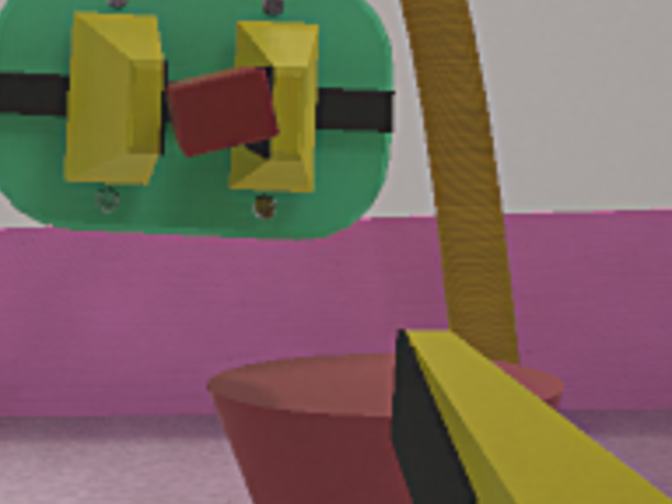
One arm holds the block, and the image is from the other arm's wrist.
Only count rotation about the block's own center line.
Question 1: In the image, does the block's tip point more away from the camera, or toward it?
toward
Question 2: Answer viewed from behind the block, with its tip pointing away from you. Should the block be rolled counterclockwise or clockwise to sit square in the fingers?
counterclockwise
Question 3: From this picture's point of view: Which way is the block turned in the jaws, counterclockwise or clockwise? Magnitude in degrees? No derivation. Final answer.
counterclockwise, 16 deg
